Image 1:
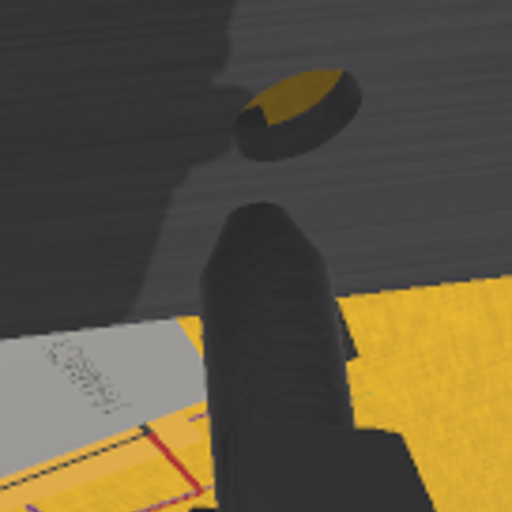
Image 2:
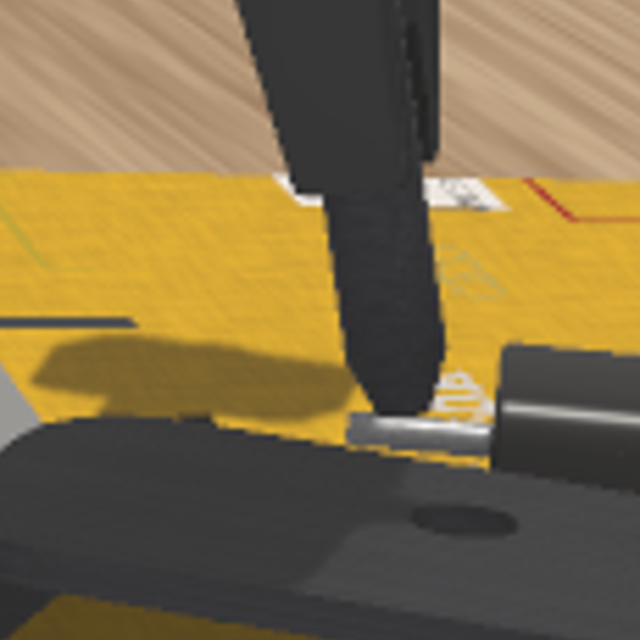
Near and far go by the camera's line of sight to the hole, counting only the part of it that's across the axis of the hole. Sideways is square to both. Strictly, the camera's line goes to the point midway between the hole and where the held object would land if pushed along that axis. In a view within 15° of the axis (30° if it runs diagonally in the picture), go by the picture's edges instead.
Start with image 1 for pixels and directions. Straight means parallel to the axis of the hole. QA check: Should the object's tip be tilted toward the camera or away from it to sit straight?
The tip should be tilted 9° toward the camera.
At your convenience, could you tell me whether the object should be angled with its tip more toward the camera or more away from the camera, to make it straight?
Toward
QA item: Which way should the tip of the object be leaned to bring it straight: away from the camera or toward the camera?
The tip should be leaned 9° toward the camera.
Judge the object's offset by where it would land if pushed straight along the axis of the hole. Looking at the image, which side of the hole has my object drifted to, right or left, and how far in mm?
Left, 7 mm
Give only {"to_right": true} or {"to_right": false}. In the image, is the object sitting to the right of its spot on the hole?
{"to_right": false}
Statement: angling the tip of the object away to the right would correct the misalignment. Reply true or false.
false
